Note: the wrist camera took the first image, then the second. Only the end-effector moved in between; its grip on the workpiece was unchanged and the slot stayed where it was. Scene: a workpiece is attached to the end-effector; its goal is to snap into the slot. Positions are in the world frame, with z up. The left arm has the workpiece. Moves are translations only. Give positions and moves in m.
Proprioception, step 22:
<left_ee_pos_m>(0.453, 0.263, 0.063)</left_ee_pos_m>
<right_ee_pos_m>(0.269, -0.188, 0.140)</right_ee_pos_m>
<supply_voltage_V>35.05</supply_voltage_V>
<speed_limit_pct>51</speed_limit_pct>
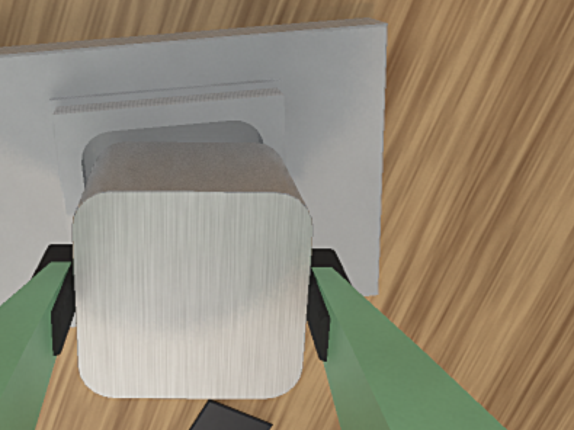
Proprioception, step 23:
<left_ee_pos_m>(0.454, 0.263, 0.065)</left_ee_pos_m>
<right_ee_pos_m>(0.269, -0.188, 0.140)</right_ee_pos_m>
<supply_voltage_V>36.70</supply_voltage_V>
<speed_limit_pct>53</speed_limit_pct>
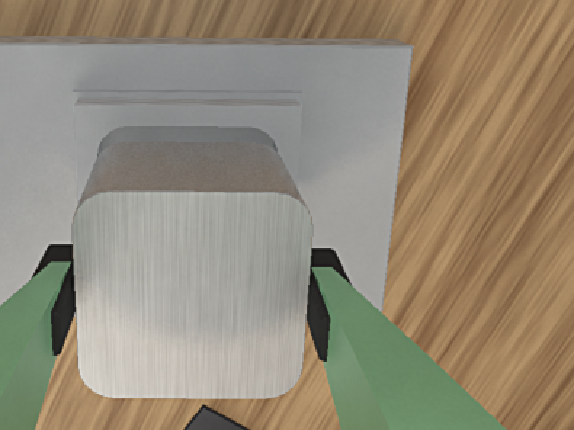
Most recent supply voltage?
36.70 V

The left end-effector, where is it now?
(0.454, 0.263, 0.065)

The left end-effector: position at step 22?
(0.453, 0.263, 0.063)
